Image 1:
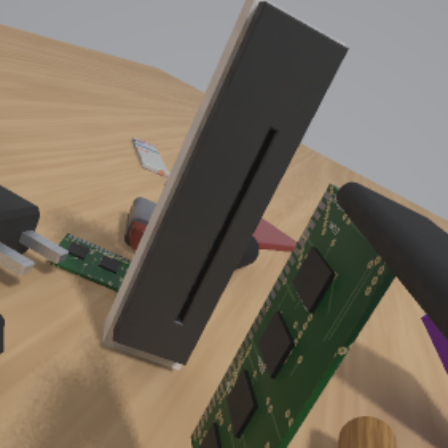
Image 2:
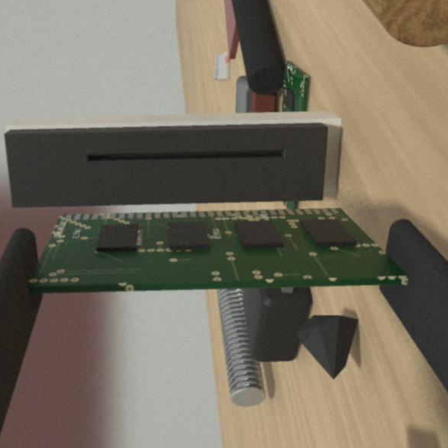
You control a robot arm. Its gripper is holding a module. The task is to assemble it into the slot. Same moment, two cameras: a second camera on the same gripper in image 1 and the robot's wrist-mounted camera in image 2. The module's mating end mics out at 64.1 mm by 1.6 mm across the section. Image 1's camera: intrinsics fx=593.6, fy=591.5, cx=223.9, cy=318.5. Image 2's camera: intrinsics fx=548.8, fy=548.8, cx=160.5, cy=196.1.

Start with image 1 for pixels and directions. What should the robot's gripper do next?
It's lined up and straight, so slide it straight in.
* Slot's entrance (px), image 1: (223, 232)
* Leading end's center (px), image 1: (256, 322)
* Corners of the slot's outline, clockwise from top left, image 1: (269, 131), (275, 134), (182, 321), (177, 319)
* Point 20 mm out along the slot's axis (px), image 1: (232, 257)
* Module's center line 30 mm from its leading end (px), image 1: (287, 406)
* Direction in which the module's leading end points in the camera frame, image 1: [-0.12, -0.46, 0.88]
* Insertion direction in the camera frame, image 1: [-0.13, -0.46, 0.88]
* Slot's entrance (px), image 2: (186, 156)
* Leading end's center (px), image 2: (200, 214)
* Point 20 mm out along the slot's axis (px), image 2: (190, 172)
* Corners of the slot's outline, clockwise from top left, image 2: (90, 155), (281, 151), (281, 157), (90, 161)
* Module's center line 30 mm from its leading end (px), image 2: (214, 271)
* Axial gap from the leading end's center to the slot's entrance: 57.1 mm
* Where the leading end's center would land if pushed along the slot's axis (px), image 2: (186, 156)
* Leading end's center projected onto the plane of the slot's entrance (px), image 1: (223, 232)
